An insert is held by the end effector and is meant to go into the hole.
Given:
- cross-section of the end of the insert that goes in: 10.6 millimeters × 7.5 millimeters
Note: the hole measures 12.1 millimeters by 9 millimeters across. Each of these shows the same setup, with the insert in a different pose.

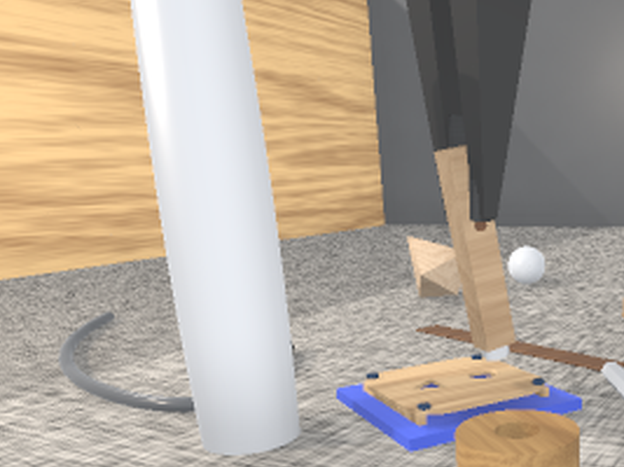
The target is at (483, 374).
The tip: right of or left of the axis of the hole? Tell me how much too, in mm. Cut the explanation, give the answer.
right, 5.6 mm

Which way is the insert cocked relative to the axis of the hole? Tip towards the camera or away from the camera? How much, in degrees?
away, 5°

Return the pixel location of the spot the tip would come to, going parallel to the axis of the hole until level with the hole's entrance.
(497, 379)

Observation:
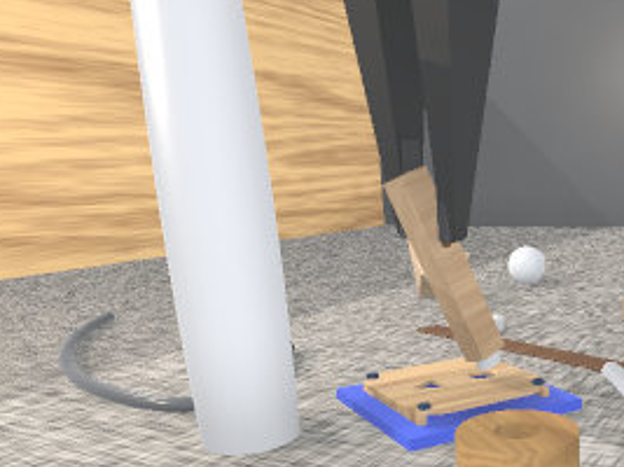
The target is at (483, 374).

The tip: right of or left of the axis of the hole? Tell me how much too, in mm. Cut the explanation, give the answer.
right, 3.1 mm

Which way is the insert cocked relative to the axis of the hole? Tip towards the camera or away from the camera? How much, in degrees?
away, 4°

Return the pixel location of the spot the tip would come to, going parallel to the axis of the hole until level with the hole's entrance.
(491, 377)

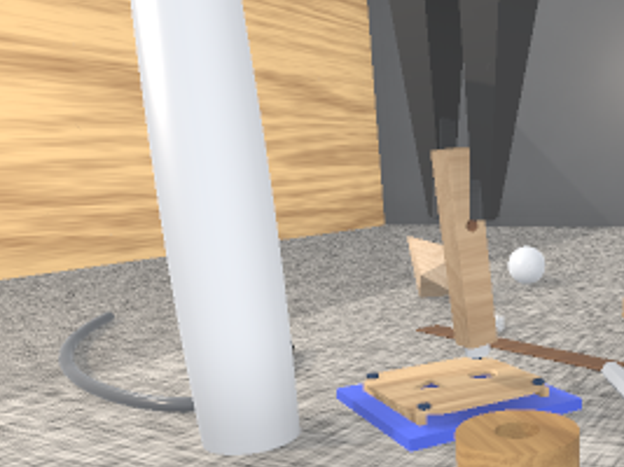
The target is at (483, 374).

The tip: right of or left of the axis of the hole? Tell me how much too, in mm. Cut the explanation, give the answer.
left, 1.9 mm

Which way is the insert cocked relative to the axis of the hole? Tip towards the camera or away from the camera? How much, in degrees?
away, 5°

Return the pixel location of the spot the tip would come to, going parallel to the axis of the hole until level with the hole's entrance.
(478, 374)

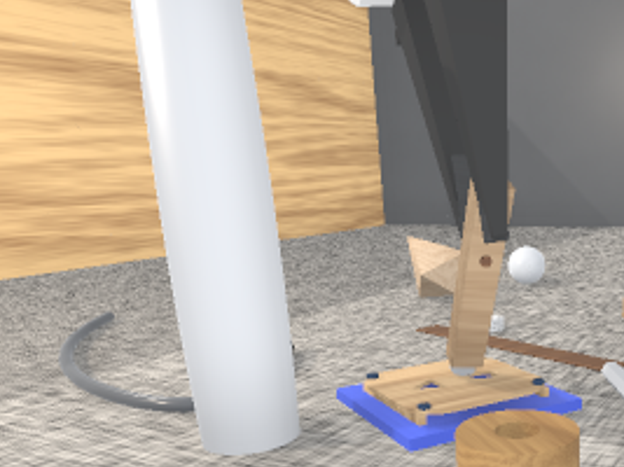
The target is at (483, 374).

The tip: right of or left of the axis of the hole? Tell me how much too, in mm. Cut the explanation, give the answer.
left, 8.4 mm

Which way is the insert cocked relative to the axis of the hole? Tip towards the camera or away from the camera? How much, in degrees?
away, 18°

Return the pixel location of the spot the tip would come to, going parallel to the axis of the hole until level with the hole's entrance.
(462, 374)

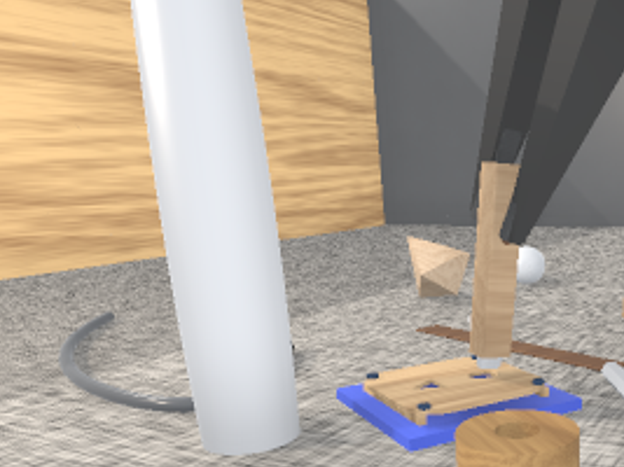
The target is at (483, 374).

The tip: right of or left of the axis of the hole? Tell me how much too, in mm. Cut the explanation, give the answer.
right, 2.1 mm

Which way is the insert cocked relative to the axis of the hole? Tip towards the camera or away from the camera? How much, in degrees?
towards, 1°

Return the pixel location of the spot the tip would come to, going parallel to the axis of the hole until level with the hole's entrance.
(488, 373)

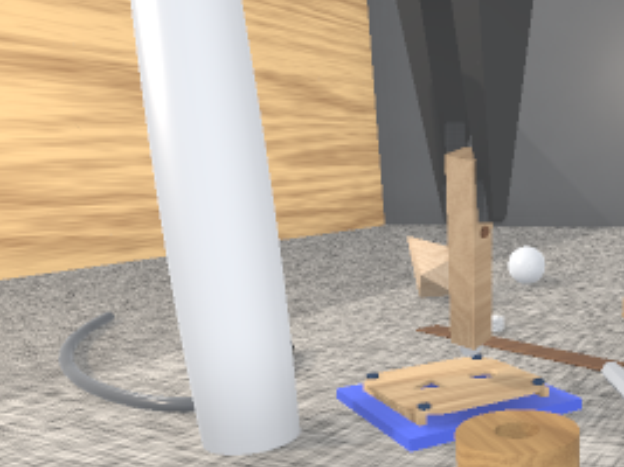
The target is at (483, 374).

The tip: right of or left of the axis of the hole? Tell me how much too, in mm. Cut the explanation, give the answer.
left, 4.4 mm

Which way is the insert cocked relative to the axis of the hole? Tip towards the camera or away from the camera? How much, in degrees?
away, 17°

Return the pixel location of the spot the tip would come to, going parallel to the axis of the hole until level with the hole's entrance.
(472, 372)

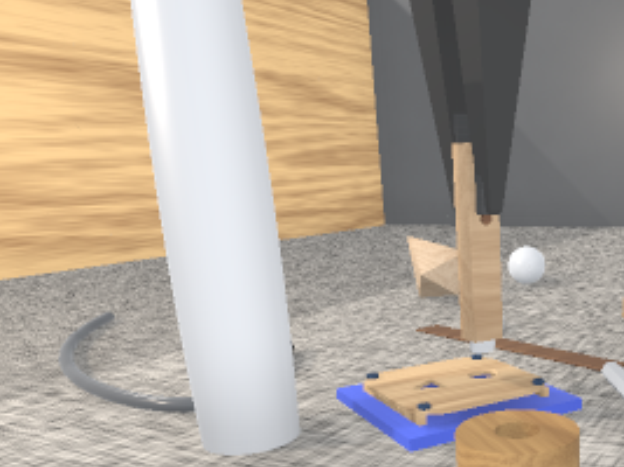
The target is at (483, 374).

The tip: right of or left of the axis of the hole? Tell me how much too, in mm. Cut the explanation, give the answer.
0.0 mm

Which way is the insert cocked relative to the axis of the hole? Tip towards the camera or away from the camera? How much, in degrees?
0°

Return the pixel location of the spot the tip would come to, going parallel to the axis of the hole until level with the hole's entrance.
(483, 374)
